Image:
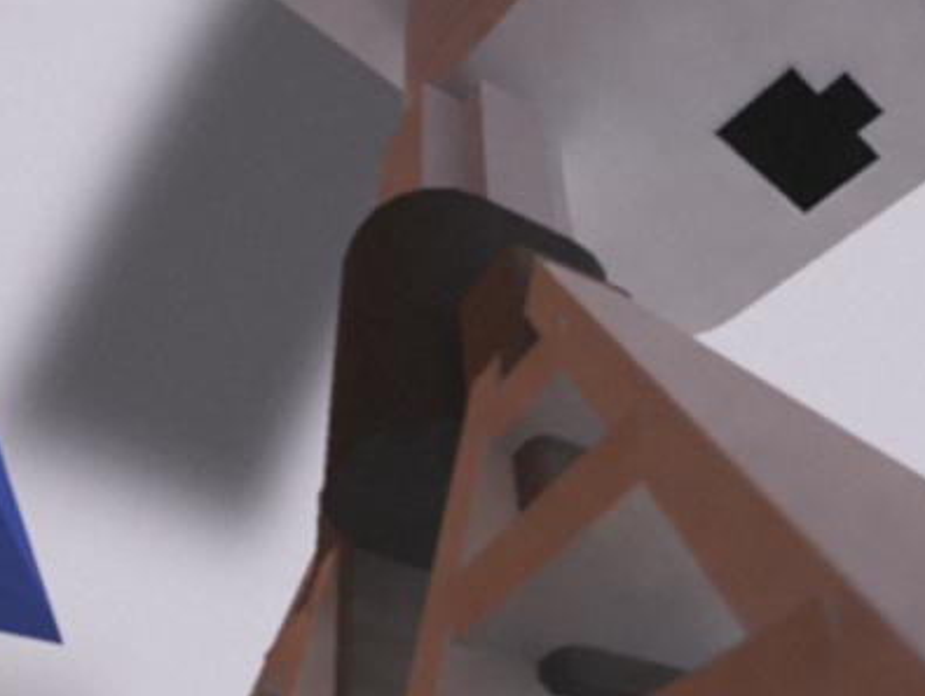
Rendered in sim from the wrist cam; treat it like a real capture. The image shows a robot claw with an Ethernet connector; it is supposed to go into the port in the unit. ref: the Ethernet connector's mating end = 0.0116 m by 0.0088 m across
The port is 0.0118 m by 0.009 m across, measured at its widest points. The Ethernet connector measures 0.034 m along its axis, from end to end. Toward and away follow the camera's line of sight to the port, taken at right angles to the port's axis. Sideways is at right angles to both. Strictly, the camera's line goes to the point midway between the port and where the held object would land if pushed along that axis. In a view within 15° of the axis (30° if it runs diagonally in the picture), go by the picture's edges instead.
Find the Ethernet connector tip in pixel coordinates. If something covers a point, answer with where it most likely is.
(470, 151)
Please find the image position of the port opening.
(798, 145)
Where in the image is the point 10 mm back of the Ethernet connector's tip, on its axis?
(474, 233)
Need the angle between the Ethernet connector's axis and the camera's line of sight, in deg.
32.3 degrees
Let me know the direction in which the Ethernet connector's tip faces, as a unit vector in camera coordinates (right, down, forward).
[0.00, -0.75, 0.66]
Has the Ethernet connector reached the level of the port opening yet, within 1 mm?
Yes
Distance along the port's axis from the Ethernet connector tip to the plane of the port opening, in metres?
0.0003 m
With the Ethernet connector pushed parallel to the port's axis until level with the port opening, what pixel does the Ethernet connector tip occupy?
(470, 149)
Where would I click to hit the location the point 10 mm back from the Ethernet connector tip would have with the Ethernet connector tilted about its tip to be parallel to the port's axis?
(477, 235)
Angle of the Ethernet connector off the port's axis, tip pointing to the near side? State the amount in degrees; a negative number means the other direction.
-1.2
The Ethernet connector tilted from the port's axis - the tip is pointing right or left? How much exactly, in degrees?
Right, 0.7 degrees
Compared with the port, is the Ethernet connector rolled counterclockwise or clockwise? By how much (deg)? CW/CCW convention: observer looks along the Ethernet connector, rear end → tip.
Counterclockwise, 10.6 degrees
